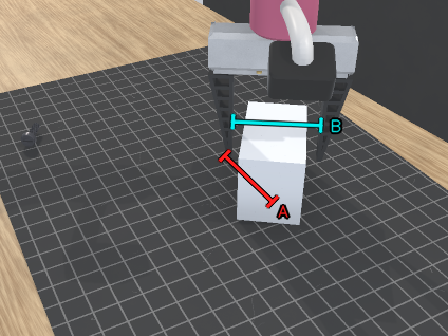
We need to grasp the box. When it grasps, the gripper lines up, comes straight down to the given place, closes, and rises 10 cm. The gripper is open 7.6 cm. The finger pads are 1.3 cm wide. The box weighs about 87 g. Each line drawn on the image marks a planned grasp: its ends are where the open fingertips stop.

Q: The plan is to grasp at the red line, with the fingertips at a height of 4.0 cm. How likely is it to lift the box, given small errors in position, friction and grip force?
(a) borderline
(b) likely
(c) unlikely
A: c
